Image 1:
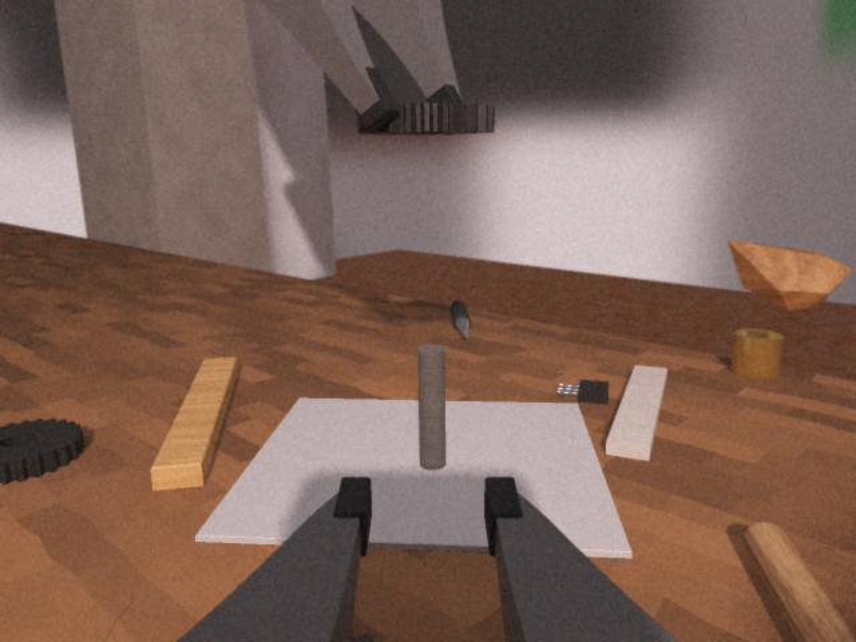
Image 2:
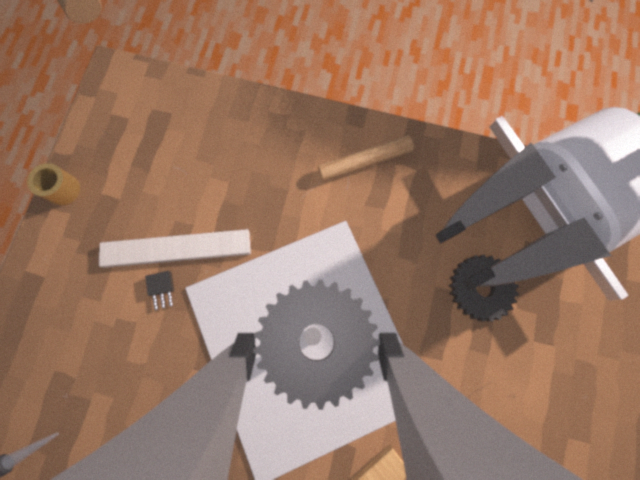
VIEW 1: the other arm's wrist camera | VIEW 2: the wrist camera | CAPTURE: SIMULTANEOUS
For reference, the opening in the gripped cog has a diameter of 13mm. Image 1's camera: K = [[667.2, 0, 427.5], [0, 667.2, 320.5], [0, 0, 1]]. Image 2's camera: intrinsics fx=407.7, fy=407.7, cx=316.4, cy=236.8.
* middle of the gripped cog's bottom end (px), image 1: (426, 133)
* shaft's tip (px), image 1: (431, 348)
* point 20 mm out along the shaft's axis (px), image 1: (430, 295)
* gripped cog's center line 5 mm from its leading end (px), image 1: (426, 117)
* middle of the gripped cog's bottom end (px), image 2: (316, 341)
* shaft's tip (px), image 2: (312, 336)
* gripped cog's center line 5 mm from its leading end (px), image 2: (316, 342)
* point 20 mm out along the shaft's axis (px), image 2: (312, 337)
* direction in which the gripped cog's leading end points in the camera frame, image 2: [-0.02, 0.22, 0.98]
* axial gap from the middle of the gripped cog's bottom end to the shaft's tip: 75.7 mm
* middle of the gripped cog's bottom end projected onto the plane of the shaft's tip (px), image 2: (314, 337)
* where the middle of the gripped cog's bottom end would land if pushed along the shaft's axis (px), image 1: (428, 349)
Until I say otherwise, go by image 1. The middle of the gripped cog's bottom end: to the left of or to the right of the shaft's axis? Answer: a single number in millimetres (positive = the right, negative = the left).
-1.0
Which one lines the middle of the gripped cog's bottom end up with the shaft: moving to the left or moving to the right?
right
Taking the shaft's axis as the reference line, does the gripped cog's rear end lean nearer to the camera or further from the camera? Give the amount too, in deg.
0°
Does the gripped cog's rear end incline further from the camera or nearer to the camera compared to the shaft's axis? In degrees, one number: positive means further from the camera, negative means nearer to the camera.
0
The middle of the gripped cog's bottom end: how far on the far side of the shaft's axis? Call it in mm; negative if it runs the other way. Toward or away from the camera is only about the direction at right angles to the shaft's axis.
-0.7
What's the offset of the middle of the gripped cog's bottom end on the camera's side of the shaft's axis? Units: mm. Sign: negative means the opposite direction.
+0.7
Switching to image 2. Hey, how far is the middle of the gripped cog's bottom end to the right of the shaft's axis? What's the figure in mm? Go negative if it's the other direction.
+1.1
